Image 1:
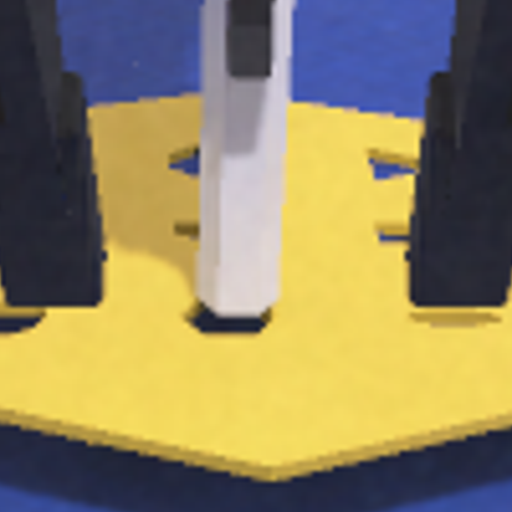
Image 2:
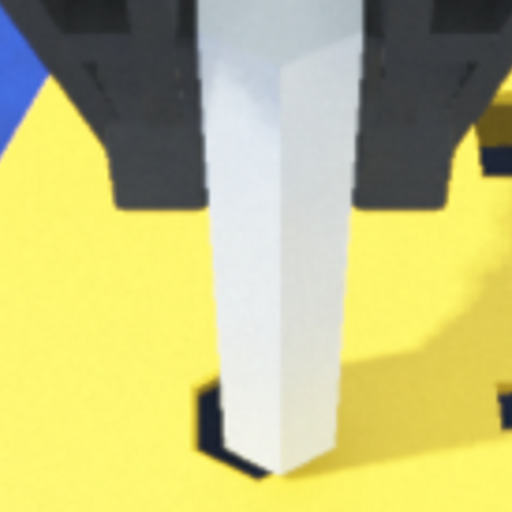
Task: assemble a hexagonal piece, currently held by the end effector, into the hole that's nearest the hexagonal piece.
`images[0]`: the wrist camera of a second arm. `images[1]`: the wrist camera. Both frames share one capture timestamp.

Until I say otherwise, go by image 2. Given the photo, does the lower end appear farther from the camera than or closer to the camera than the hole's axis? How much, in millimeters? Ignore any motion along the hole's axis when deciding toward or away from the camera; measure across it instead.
1.9 mm closer
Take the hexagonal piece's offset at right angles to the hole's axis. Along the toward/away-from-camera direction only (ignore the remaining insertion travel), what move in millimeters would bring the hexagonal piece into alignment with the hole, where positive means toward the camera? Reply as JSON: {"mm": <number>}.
{"mm": -1.9}
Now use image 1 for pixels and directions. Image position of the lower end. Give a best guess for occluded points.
(237, 298)
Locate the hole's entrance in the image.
(228, 315)
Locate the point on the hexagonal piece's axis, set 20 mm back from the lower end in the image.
(241, 201)
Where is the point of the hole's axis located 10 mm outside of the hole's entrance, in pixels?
(229, 267)
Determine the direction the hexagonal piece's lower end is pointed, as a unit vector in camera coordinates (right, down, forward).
[-0.04, 0.85, 0.53]
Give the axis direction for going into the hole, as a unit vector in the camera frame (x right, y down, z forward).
[-0.04, 0.85, 0.53]
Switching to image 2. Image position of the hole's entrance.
(256, 415)
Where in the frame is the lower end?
(280, 419)
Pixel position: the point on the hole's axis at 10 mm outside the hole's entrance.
(255, 375)
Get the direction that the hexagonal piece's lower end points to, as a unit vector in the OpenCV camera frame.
[0.00, 0.51, 0.86]
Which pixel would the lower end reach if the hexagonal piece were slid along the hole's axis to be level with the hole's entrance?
(280, 427)
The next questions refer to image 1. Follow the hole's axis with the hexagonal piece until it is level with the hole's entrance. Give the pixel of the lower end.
(237, 308)
